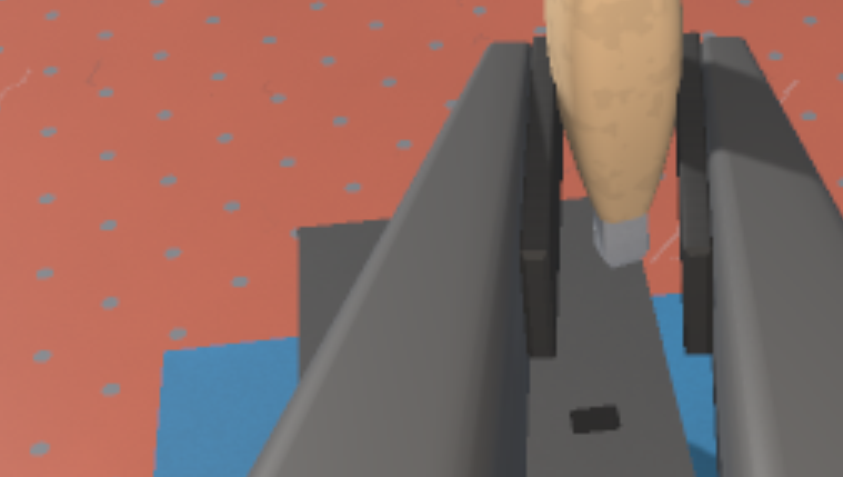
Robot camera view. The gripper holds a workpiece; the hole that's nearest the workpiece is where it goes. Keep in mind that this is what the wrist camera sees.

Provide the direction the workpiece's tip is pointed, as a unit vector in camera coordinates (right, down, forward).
[0.02, 0.79, 0.62]

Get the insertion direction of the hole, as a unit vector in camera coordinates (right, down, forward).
[0.02, 0.81, 0.58]

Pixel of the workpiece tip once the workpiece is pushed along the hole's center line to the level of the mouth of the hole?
[626, 417]

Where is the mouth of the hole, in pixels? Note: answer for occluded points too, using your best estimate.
[595, 419]

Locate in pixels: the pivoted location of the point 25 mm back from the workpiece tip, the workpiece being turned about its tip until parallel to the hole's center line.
[616, 36]

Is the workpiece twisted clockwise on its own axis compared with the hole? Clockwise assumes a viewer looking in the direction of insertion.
No

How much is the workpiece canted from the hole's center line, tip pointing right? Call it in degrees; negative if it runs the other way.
0

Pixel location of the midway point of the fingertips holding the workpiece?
[618, 83]

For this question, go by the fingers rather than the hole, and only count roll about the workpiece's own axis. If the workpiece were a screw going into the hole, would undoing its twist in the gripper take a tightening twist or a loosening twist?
It would take a tightening twist of 21 degrees.

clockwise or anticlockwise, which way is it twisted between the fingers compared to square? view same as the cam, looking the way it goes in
anticlockwise

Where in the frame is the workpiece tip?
[622, 256]

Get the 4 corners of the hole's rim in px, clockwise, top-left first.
[569, 410], [616, 404], [621, 429], [573, 434]
